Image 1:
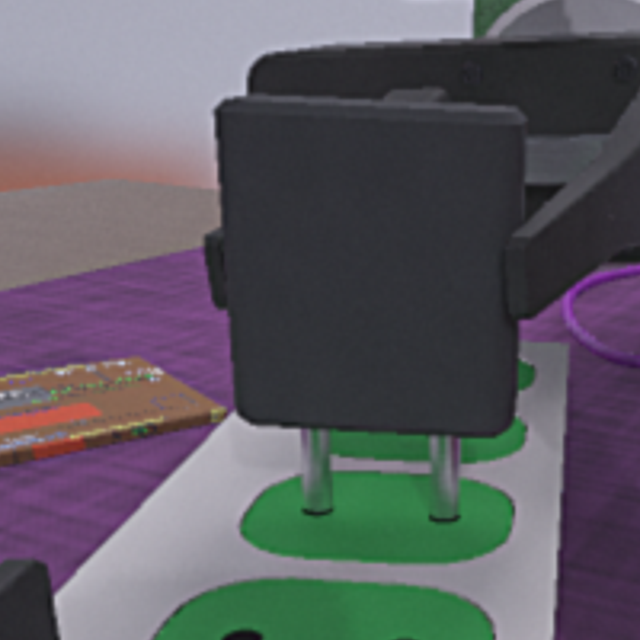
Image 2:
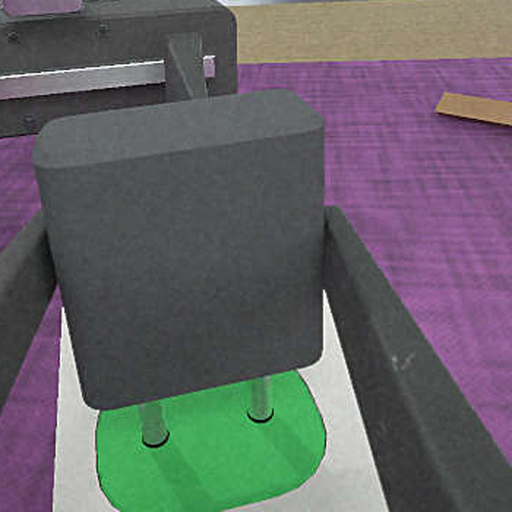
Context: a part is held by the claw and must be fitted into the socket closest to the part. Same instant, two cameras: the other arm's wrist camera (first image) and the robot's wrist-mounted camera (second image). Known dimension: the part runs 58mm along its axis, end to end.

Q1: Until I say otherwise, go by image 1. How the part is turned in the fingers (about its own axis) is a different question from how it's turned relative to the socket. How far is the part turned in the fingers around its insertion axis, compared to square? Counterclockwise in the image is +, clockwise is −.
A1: 12°
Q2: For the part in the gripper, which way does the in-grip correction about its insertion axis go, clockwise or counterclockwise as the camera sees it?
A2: clockwise
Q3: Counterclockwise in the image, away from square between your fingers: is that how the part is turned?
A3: Yes
